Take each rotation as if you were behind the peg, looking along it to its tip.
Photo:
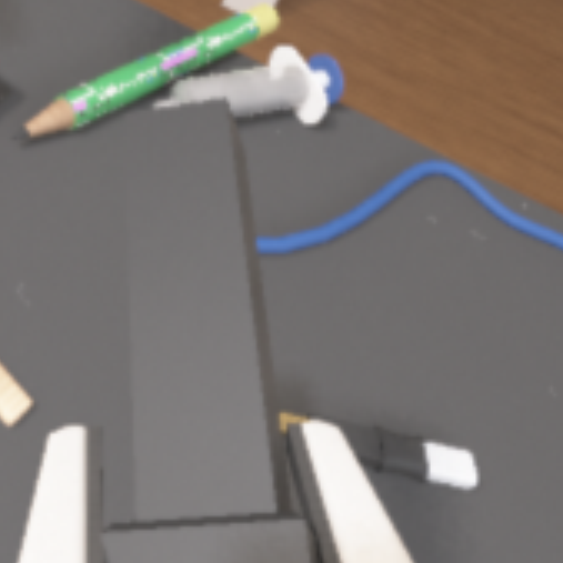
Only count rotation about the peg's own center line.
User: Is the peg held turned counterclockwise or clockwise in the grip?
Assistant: counterclockwise
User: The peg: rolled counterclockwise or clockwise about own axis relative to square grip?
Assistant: counterclockwise
